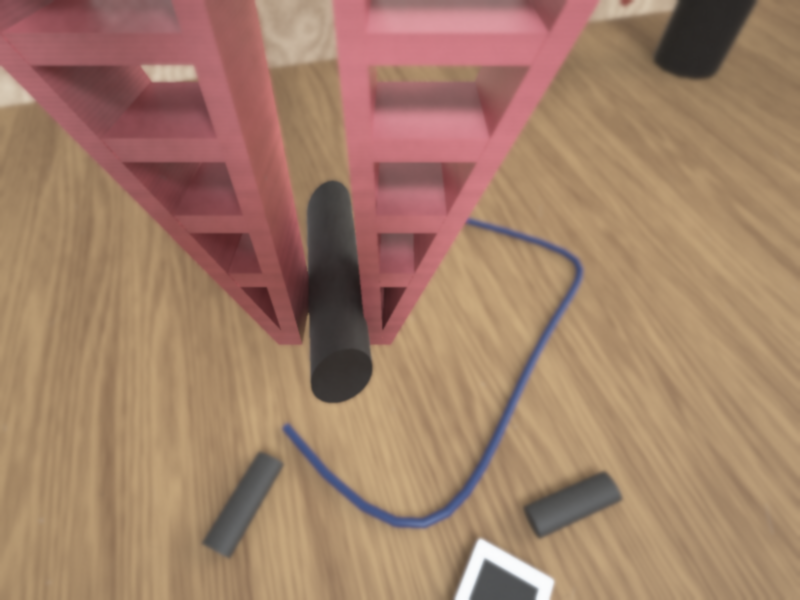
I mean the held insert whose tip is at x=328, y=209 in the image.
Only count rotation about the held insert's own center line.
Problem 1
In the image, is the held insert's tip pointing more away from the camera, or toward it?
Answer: Away
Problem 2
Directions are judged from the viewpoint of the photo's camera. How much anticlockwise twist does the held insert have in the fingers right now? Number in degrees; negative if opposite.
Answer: -19
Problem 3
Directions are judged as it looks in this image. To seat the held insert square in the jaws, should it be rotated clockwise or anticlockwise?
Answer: Anticlockwise
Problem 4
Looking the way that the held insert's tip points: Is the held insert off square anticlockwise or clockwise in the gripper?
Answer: Clockwise
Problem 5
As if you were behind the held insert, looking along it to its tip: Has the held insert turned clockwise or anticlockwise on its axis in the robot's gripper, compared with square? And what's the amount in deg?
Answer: Clockwise, 19 deg
